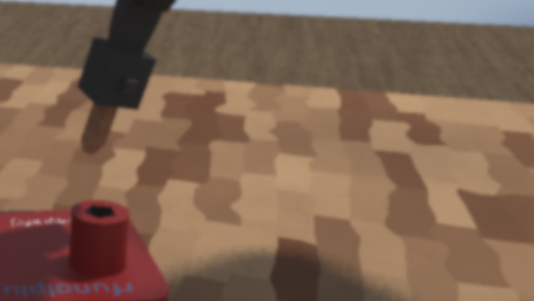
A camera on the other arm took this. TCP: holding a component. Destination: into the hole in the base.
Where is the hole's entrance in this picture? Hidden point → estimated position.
[100, 211]
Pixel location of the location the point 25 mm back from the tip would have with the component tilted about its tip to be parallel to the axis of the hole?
[95, 18]
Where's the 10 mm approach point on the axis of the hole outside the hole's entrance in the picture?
[103, 156]
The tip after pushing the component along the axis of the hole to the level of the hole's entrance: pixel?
[87, 174]
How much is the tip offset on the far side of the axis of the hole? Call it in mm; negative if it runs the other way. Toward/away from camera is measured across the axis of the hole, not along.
16
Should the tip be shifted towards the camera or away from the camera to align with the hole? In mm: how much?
Towards, 16 mm
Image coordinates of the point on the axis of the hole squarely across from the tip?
[101, 186]
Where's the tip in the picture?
[88, 151]
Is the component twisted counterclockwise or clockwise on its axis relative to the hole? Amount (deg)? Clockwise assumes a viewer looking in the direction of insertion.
Unclear from this view: somewhere between 3° counterclockwise and 33° counterclockwise. I'd look again from closer, or from another side.
